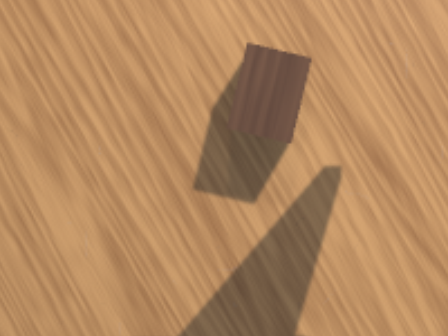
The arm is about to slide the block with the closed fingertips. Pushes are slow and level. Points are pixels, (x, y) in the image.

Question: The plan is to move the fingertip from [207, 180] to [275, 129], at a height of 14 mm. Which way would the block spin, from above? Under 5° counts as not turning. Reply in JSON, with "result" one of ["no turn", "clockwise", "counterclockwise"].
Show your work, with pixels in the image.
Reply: In the image, it goes mostly right.
The center of mass is at [269, 94].
The push's line passes below the center of mass.
Pushing right, below the center of mass, turns it counterclockwise.
Answer: {"result": "counterclockwise"}
